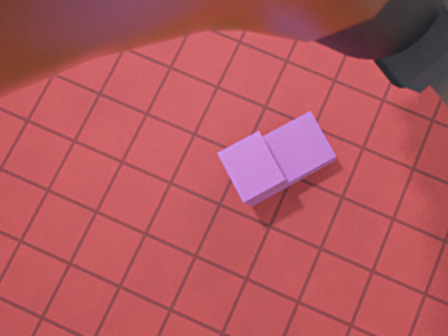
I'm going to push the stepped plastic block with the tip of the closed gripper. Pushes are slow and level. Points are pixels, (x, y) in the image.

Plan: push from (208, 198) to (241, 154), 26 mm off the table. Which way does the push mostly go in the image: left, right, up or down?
up

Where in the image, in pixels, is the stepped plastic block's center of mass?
(272, 162)

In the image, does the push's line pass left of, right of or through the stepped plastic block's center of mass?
Left of it

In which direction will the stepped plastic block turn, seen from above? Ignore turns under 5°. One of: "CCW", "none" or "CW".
CW
